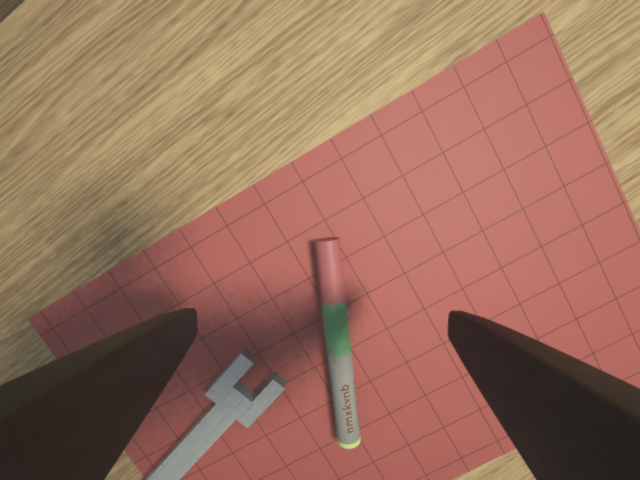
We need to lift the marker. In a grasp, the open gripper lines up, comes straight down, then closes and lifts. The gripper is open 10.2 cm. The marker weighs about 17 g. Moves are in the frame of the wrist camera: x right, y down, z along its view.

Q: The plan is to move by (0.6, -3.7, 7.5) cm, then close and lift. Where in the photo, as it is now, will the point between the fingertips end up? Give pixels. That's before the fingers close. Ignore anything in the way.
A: (331, 235)

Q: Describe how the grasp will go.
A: It's held firmly, and lifts cleanly.

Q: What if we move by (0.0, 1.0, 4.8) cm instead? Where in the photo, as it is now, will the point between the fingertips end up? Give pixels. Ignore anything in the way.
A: (321, 318)

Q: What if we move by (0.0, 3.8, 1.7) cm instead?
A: (321, 396)

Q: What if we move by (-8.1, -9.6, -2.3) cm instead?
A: (80, 53)

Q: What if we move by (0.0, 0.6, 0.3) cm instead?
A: (322, 334)
